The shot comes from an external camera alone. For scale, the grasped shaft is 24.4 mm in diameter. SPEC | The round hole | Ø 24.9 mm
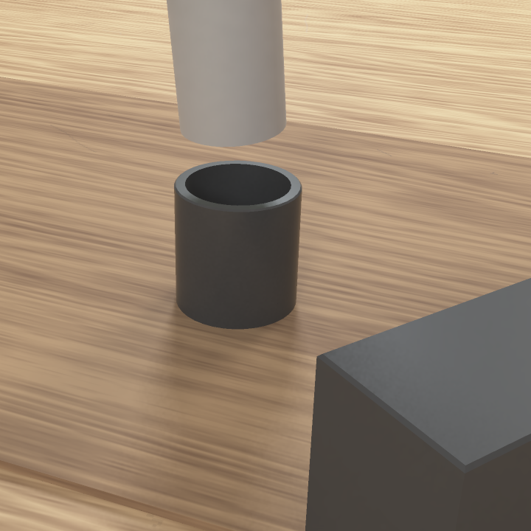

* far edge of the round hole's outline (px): [238, 163]
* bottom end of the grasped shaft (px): [233, 125]
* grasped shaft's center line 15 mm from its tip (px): [228, 61]
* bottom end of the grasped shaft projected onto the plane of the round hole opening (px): [232, 180]

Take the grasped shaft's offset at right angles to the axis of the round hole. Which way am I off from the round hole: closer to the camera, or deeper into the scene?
Deeper into the scene.

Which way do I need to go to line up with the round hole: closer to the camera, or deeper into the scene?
Closer to the camera.
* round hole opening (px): [238, 183]

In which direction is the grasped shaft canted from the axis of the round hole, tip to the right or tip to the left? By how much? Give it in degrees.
right, 4.7°
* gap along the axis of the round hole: 13.7 mm

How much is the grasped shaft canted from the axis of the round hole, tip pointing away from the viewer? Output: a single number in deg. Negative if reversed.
+3.2

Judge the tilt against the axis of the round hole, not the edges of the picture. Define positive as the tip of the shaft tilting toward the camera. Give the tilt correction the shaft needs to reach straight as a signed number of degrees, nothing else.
3.2

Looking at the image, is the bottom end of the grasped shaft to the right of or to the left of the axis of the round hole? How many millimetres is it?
left, 1.4 mm
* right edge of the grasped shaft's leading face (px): [286, 122]
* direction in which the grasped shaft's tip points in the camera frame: [0.05, 0.85, 0.52]
